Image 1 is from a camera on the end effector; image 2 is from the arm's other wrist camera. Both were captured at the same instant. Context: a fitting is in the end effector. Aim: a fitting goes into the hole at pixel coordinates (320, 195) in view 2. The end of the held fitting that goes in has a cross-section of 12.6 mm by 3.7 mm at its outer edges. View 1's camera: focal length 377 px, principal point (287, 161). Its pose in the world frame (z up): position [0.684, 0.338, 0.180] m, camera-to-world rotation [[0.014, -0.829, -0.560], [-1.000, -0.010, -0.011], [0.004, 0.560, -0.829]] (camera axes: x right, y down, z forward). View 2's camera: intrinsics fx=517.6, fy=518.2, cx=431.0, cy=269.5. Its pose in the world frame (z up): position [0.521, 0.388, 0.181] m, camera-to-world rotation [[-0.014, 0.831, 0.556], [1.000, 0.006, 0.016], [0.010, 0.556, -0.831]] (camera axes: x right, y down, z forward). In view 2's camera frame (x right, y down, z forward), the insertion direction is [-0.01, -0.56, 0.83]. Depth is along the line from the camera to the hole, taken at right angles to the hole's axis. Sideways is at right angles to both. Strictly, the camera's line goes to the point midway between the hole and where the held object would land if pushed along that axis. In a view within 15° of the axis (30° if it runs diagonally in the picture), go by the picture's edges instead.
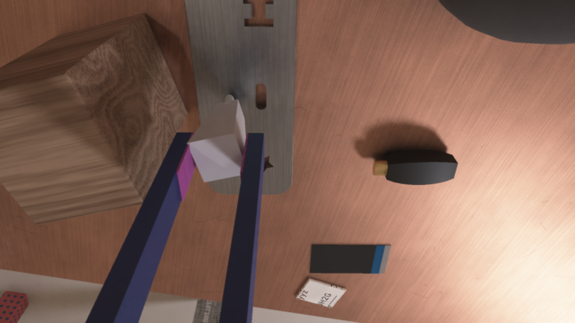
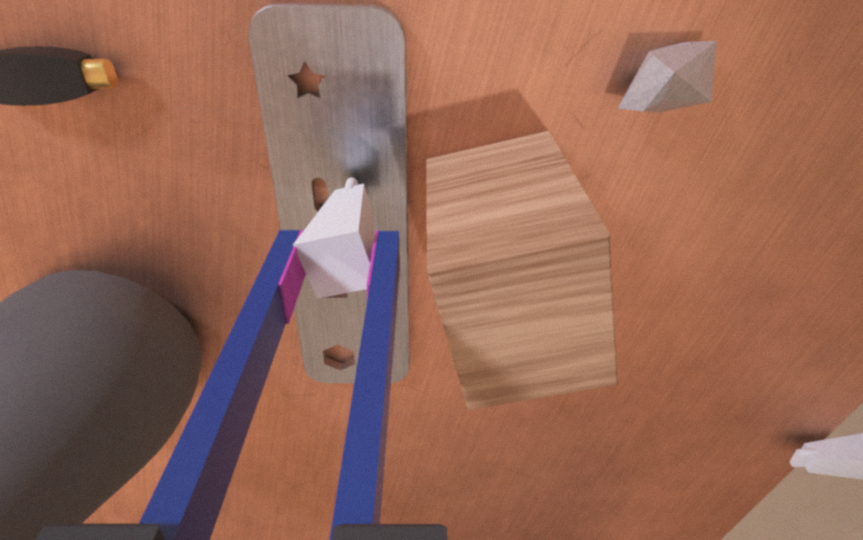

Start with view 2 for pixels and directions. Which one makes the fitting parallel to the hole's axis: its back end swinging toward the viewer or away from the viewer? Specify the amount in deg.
0°
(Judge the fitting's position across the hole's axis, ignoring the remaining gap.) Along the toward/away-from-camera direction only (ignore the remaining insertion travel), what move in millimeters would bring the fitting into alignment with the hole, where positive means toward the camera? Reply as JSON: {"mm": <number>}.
{"mm": -7.8}
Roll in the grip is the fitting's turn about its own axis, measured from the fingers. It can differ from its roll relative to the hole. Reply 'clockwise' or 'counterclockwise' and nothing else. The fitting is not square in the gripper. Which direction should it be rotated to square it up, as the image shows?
clockwise
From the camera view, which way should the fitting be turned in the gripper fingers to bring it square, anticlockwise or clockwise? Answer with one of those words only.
clockwise
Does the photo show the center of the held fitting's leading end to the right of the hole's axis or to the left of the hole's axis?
Right
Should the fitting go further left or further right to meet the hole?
left
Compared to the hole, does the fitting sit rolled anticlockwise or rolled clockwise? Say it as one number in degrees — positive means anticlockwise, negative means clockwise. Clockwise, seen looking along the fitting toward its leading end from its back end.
14
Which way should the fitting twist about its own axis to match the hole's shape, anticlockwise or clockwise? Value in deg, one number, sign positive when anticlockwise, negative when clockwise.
-14
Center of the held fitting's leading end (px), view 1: (232, 105)
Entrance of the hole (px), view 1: (260, 96)
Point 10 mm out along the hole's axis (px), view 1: (259, 105)
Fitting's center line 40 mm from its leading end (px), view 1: (221, 148)
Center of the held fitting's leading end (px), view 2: (356, 193)
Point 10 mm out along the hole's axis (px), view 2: (315, 207)
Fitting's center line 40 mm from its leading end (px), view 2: (340, 251)
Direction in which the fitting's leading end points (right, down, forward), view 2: [-0.01, -0.56, 0.83]
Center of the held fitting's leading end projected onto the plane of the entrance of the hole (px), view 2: (357, 188)
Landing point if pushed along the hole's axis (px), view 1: (233, 102)
